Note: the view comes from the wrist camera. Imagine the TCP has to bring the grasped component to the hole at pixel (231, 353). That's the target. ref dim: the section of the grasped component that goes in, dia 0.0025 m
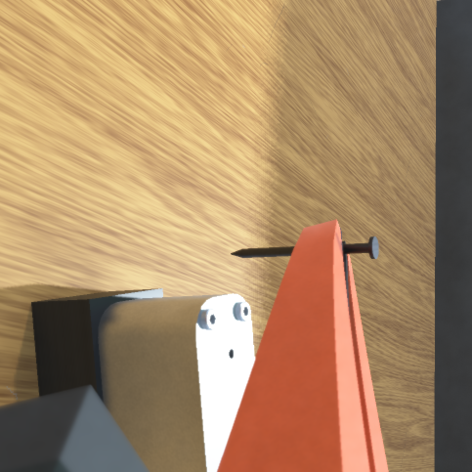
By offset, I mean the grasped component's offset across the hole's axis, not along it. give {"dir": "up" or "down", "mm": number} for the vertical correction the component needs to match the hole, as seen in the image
{"dir": "down", "mm": 27.2}
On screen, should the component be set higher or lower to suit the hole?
lower
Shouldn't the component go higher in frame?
No
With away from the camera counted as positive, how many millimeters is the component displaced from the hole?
-10.2 mm
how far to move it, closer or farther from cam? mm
farther, 10.2 mm
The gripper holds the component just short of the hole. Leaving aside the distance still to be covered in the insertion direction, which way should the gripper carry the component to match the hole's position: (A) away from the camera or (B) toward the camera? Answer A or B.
A
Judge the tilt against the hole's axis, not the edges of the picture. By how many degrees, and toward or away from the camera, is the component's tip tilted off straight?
3 degrees, toward the camera.
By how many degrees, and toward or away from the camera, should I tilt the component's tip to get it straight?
3 degrees, away from the camera.
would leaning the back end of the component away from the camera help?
no
